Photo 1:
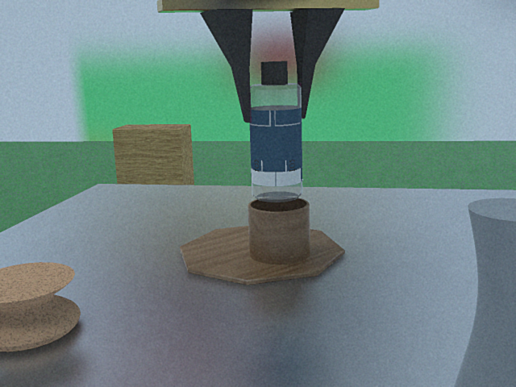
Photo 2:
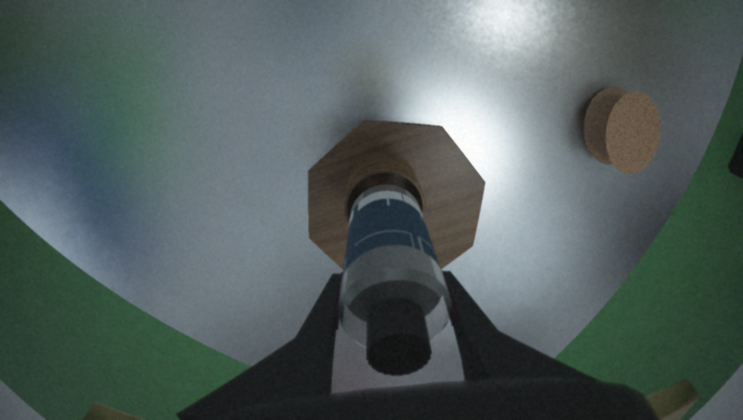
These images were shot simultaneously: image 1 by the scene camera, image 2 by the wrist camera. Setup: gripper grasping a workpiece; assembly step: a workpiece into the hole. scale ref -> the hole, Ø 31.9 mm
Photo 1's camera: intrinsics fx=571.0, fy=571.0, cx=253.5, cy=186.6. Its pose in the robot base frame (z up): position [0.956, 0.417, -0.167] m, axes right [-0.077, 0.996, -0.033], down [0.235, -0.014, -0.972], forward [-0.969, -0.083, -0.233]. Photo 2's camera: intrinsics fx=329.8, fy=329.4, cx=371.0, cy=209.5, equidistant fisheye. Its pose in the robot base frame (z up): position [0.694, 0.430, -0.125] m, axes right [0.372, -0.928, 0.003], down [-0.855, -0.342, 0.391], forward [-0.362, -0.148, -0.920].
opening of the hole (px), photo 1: (278, 203)
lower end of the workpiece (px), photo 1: (277, 196)
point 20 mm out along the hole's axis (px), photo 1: (277, 168)
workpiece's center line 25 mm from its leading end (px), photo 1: (276, 152)
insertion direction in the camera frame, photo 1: [0.03, 0.97, 0.23]
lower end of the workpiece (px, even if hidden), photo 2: (385, 216)
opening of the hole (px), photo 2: (384, 209)
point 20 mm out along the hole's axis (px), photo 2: (387, 230)
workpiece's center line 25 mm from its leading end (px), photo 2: (388, 245)
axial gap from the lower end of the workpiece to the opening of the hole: 4 mm
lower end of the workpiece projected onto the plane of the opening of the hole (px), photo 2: (385, 212)
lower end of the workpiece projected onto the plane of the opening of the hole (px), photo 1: (277, 203)

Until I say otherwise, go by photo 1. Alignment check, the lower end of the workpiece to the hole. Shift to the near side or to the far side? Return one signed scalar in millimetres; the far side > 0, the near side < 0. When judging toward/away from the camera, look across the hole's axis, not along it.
-1

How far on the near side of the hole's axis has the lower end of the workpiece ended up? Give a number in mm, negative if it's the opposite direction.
-1
